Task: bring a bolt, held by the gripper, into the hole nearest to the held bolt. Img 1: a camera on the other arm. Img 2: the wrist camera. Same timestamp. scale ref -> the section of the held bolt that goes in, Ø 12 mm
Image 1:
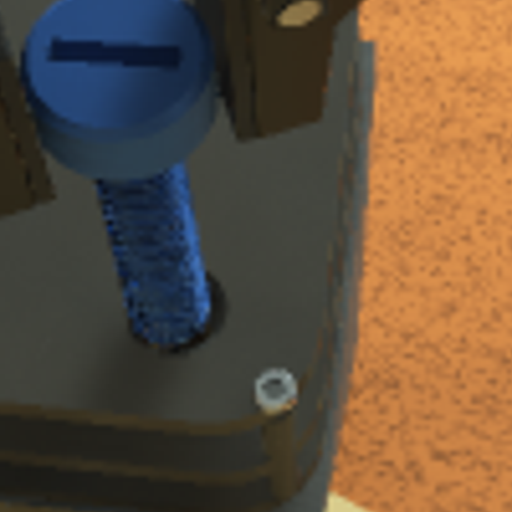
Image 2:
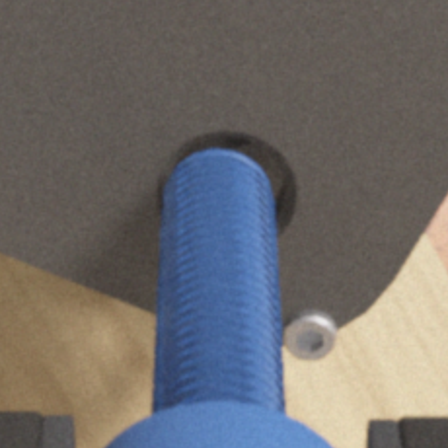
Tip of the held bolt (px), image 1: (169, 310)
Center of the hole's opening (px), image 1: (175, 309)
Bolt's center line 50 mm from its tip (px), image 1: (130, 127)
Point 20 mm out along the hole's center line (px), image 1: (163, 248)
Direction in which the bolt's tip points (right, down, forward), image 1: [0.10, 0.50, 0.86]
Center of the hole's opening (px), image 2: (227, 195)
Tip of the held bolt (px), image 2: (218, 198)
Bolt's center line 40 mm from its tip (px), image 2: (219, 406)
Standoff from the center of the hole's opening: 0.4 mm
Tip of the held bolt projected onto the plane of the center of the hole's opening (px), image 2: (218, 196)
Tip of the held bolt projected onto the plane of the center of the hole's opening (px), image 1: (169, 311)
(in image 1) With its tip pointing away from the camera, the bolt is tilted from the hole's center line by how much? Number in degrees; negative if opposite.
-2
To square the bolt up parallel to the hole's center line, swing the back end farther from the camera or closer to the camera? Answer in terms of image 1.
Closer
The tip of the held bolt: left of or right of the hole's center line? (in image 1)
Left
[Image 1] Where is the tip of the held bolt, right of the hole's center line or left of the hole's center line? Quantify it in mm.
Left, 0.9 mm
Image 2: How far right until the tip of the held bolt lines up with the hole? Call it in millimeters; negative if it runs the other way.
+0.9
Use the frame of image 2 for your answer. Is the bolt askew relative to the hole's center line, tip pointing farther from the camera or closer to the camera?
Farther
